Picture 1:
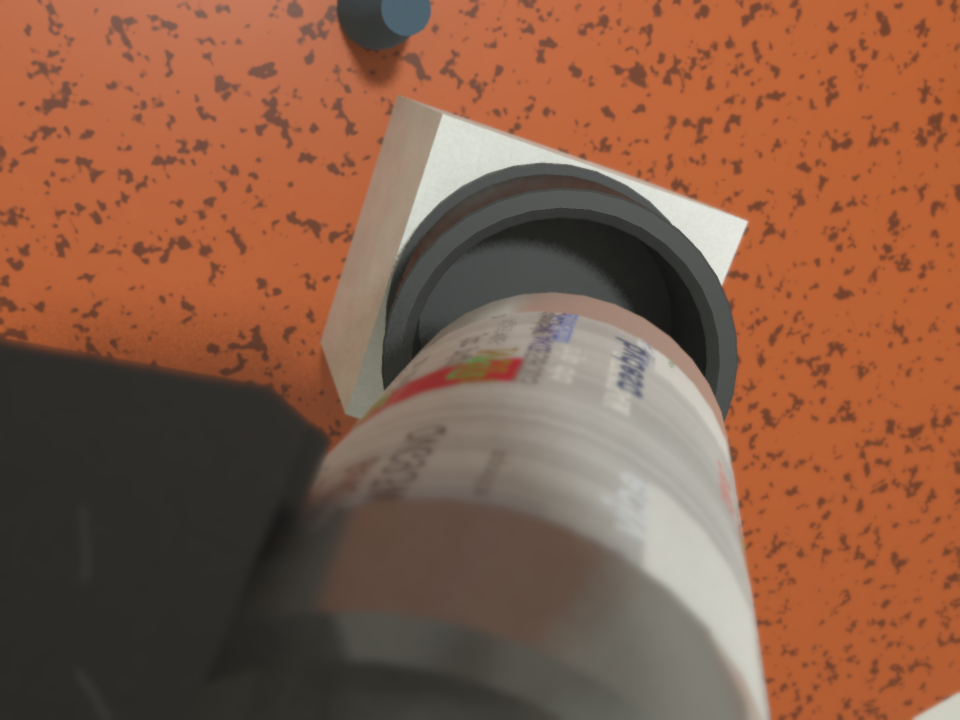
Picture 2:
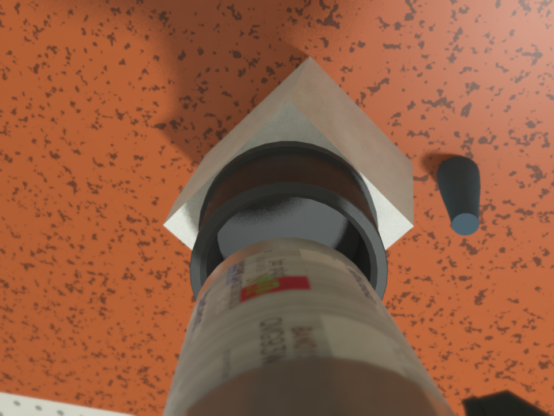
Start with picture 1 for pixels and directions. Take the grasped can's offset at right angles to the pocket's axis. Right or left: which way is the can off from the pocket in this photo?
It's off to the left.

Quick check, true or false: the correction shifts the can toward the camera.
True

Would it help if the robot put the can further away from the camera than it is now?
No

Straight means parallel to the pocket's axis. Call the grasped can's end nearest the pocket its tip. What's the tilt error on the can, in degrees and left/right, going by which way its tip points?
11° right

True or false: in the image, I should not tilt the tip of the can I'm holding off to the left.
False

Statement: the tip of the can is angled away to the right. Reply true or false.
true
